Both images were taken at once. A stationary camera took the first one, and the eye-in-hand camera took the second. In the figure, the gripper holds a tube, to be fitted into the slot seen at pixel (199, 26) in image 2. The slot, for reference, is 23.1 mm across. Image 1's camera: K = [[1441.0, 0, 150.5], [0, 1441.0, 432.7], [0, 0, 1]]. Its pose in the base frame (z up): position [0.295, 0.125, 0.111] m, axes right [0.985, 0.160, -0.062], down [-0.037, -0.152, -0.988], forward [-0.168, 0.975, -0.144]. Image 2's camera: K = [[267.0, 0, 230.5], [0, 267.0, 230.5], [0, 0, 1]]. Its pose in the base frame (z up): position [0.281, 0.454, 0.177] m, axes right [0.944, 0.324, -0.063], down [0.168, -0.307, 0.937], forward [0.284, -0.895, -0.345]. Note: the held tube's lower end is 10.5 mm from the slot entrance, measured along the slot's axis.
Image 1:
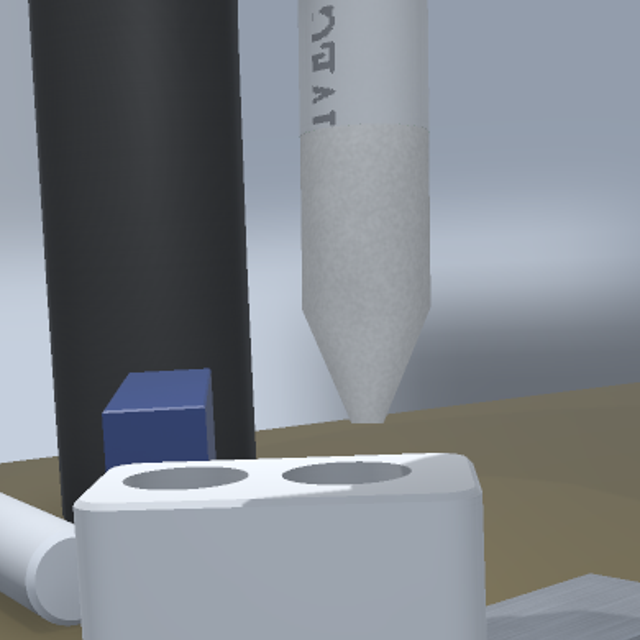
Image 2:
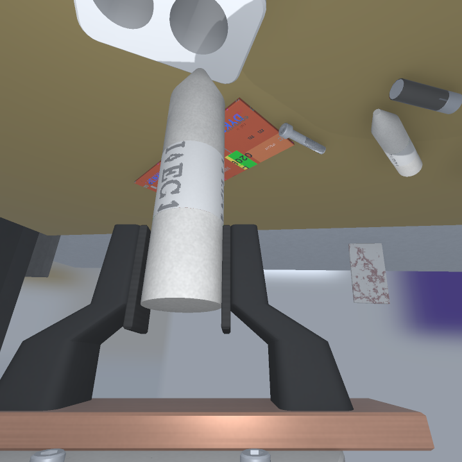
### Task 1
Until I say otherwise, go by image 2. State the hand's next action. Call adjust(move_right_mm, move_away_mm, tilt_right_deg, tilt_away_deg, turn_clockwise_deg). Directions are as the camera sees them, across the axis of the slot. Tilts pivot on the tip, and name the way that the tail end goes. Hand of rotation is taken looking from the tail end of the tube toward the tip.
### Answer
adjust(-3.3, -12.0, -2, 7, 0)
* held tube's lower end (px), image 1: [367, 423]
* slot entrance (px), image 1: [346, 472]
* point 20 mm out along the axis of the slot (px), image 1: [341, 361]
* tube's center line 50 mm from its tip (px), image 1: [363, 125]
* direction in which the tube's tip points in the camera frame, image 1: [0.02, 1.00, 0.03]
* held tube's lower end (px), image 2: [200, 74]
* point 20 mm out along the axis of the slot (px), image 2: [193, 62]
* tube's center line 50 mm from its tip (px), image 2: [193, 167]
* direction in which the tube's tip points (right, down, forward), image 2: [0.00, -0.90, 0.44]
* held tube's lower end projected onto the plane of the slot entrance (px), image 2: [202, 56]
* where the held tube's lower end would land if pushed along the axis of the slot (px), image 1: [369, 484]

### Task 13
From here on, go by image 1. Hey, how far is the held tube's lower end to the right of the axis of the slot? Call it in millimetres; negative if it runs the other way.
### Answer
4

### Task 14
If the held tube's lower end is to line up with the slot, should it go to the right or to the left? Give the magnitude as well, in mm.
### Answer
left, 4 mm
